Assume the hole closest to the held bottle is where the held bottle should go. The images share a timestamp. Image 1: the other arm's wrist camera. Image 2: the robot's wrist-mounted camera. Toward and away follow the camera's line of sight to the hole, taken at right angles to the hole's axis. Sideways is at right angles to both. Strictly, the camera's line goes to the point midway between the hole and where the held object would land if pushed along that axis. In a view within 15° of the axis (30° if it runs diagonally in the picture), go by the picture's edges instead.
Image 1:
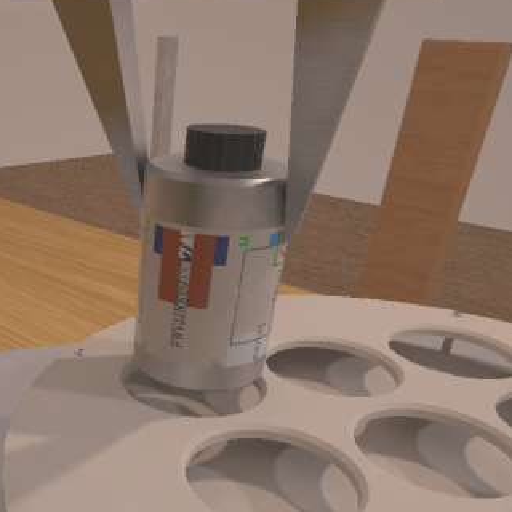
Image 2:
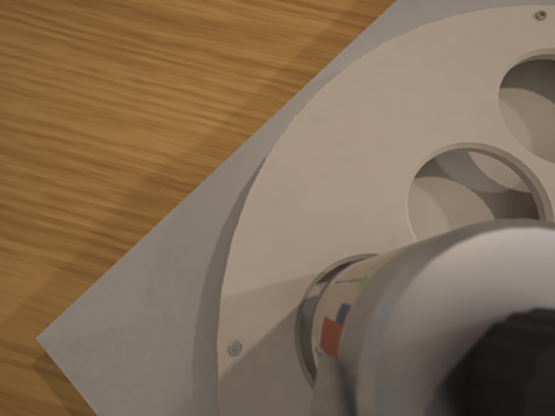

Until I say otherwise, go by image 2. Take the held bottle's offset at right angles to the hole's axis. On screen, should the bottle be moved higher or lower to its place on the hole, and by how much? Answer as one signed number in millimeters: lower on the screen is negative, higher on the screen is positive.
-1 mm
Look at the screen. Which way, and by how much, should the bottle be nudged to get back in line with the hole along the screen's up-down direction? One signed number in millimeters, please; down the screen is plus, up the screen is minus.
+1 mm
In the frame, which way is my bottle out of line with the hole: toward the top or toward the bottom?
top
